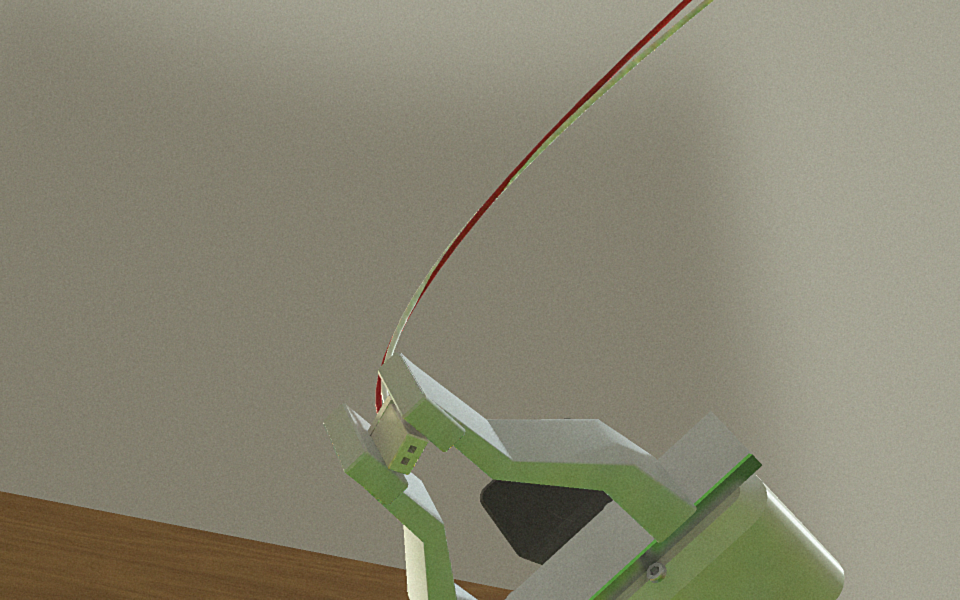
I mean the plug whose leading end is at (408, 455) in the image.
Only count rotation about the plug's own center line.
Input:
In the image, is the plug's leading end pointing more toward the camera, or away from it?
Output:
Toward
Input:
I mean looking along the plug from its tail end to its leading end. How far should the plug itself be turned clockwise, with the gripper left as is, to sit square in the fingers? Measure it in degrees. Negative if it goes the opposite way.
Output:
-18
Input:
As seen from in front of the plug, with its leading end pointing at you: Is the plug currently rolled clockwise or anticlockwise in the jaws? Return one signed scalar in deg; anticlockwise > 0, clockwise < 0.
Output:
18
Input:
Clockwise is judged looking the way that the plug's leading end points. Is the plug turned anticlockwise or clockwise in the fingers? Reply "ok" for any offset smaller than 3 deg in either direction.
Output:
Clockwise
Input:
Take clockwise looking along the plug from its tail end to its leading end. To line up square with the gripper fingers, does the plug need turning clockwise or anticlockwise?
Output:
Anticlockwise
